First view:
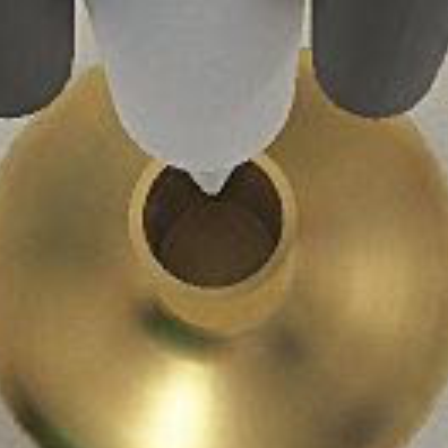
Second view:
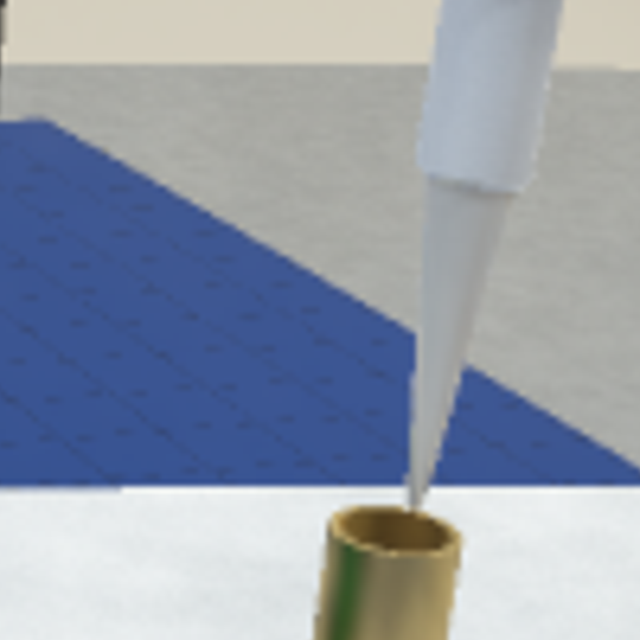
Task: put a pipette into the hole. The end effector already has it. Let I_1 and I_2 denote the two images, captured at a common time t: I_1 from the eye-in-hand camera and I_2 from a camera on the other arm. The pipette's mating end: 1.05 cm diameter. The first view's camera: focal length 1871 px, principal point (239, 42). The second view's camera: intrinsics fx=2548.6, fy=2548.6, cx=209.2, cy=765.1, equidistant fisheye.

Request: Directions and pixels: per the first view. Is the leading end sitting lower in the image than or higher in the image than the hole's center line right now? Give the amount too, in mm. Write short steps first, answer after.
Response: Leading end at (211, 183), hole at (212, 217)
Gap along the axis ≈ 2.6 mm
Pushed straight in, it lands at (211, 187)
Its miss has a component of 30.9 px toward the top of the picture
Scale that way ≈ 10.07 px/mm
Offset = 30.9 / 10.07 = 3.1 mm
Answer: 3.1 mm higher
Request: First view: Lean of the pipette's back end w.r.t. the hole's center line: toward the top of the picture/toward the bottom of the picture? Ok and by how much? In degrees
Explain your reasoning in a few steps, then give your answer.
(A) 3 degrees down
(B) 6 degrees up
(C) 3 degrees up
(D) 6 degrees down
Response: Leading end at (211, 183)
50 mm back along its center line: (201, 54)
If it were straight, that would be at (200, 85)
The difference has a component of 31.1 px toward the top of the picture
At about 13.7 px/mm, that's 31.1 / 13.7 = 2.3 mm
Its back end leans asin(2.3 / 50) = 3° that way, so its leading end points toward the bottom of the picture
Answer: C
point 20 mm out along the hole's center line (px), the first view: (209, 190)
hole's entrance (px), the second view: (395, 530)
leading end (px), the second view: (414, 505)
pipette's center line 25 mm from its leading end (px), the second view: (449, 307)
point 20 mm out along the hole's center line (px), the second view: (418, 373)
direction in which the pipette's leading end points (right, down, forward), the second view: [-0.14, 0.90, 0.42]
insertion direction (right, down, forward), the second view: [-0.11, 0.89, 0.45]
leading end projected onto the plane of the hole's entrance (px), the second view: (411, 525)
